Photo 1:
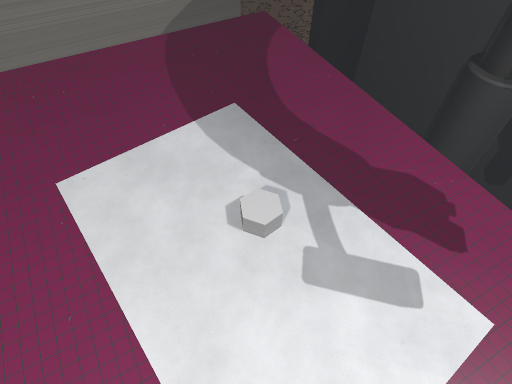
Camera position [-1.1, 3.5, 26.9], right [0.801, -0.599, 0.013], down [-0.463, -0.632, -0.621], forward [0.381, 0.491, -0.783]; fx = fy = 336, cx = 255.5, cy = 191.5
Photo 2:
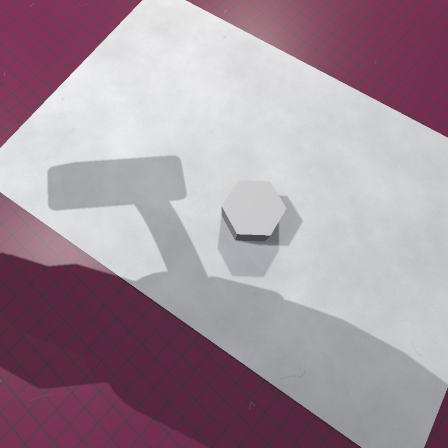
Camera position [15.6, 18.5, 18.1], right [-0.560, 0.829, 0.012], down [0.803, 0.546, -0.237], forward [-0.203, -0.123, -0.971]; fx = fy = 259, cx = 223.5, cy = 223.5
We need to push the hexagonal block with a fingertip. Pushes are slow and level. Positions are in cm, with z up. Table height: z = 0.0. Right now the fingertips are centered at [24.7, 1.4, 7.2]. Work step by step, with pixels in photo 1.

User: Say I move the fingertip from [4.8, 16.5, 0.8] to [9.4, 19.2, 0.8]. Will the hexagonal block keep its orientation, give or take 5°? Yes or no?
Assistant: Center of mass: [260, 212]
Path: [216, 253] to [241, 207]
Looking along the push, its line passes 2.0 cm left of the center of mass.
Pushing on the left turns it clockwise.
Answer: No
